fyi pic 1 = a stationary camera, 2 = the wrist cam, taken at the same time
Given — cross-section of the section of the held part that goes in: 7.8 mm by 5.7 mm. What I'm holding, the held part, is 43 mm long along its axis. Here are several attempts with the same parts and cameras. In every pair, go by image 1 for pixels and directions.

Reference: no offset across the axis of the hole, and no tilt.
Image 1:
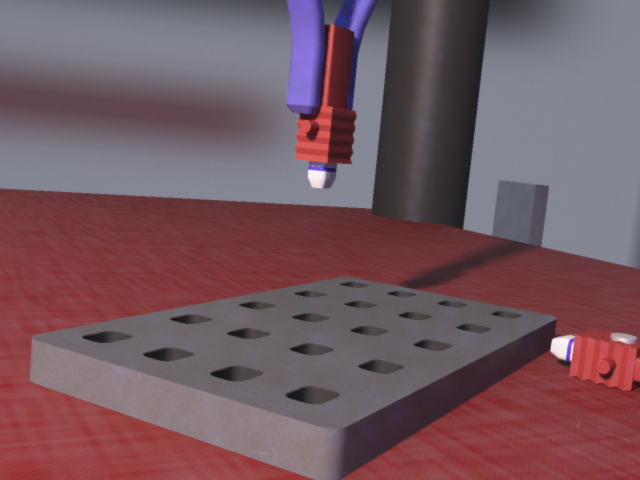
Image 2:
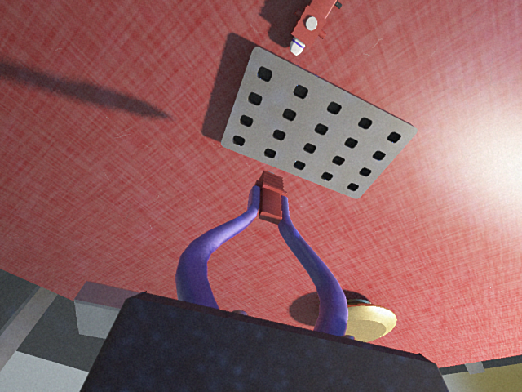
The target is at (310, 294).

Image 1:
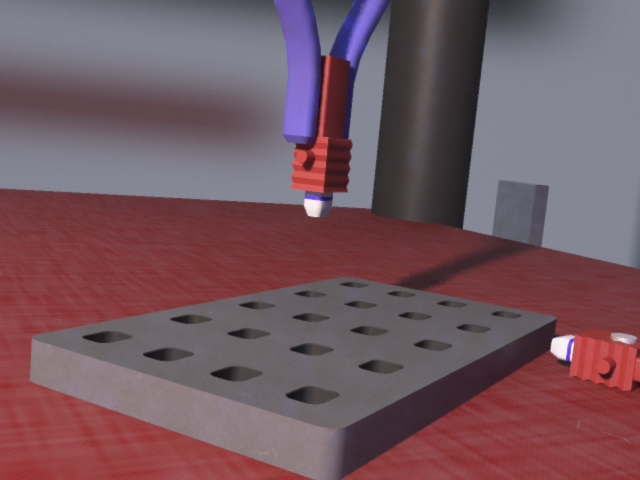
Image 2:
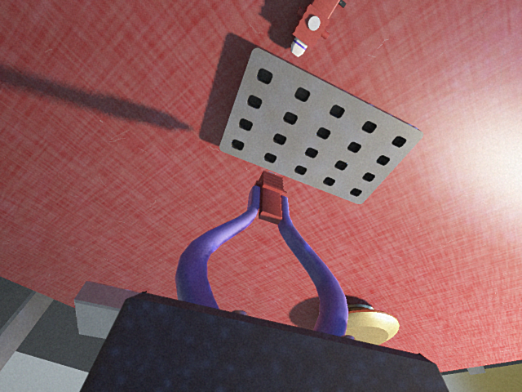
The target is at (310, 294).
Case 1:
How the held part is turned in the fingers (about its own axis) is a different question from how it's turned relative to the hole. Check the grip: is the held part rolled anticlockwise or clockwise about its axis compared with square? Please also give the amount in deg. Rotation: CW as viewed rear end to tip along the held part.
0.0°
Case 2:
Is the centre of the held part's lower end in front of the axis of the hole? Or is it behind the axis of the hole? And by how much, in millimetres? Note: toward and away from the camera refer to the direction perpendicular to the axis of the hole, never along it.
behind, 0.2 mm
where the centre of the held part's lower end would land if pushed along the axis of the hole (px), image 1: (309, 293)
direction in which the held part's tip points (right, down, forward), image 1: [-0.09, 0.99, 0.12]

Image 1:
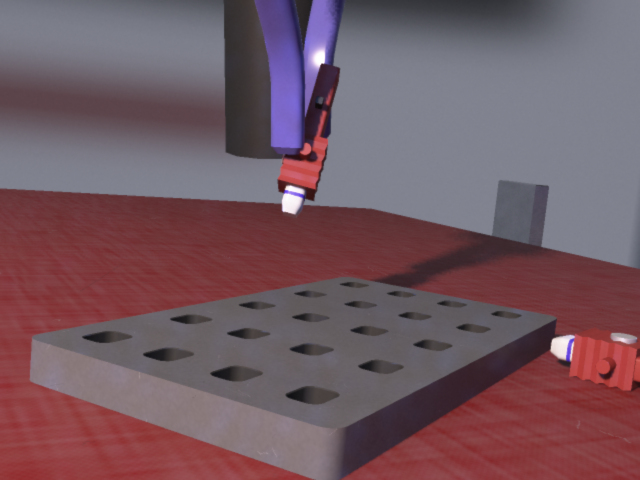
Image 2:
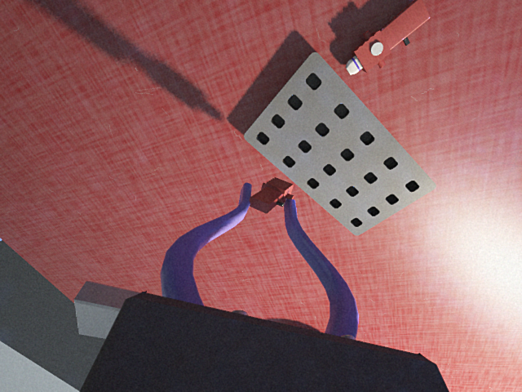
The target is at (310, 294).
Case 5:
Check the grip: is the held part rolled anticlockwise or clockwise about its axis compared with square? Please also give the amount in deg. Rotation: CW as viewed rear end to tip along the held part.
anticlockwise, 10.5°
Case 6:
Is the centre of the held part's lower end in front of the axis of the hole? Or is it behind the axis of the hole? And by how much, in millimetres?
in front, 0.5 mm
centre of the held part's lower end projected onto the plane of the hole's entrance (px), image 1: (282, 291)
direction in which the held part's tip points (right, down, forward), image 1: [-0.26, 0.95, -0.19]

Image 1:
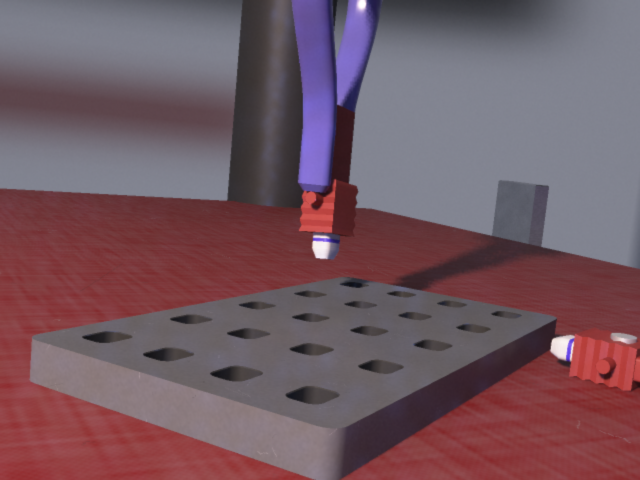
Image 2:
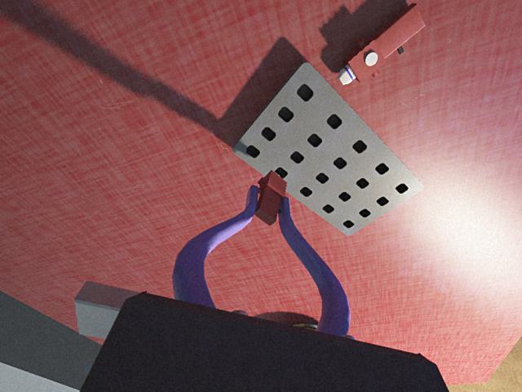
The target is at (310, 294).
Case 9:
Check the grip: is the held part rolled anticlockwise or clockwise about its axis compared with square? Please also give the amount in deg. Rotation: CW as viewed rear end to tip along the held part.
clockwise, 15.7°
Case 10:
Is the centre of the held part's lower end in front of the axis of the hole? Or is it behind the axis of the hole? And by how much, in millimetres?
behind, 4.6 mm
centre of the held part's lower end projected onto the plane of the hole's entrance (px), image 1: (321, 292)
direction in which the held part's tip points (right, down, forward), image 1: [-0.09, 1.00, -0.04]

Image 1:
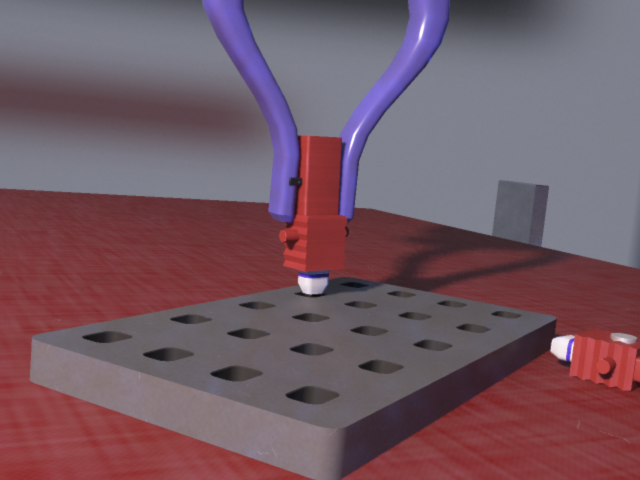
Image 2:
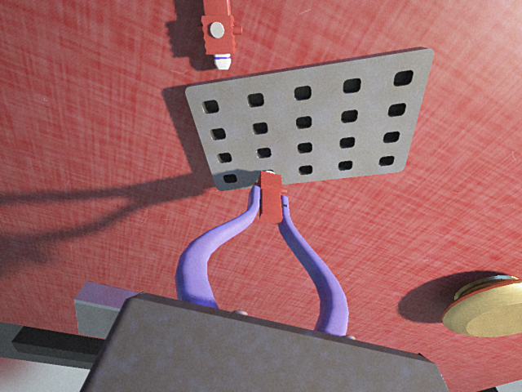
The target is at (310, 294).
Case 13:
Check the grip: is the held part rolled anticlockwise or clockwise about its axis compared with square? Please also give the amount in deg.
anticlockwise, 9.1°
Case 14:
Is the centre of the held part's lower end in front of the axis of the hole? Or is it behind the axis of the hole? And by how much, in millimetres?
in front, 1.8 mm
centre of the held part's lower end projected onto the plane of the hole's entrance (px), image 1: (312, 295)
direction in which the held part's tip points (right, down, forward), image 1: [-0.05, 0.99, 0.11]

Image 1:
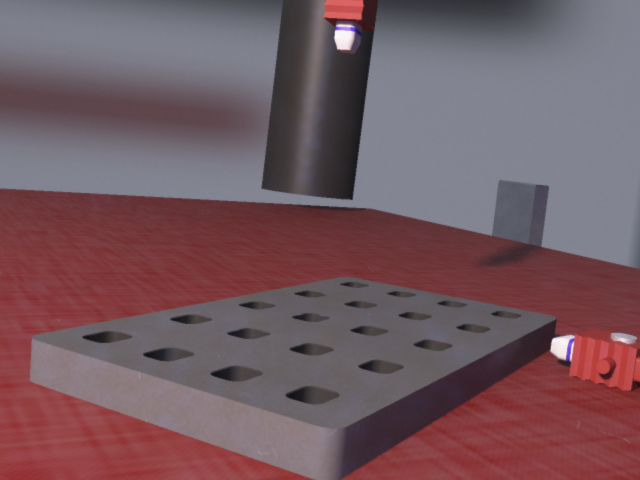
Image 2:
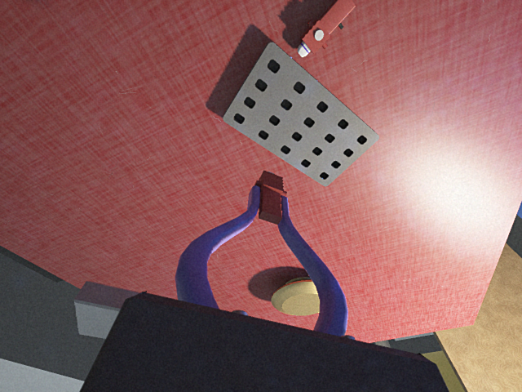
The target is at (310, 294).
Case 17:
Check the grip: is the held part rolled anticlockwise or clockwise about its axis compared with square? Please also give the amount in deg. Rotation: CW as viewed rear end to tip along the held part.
0.0°
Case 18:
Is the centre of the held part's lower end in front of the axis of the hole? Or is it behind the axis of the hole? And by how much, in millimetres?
in front, 1.9 mm
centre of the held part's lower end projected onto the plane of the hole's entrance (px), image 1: (322, 296)
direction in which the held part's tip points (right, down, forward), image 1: [-0.12, 0.99, 0.06]
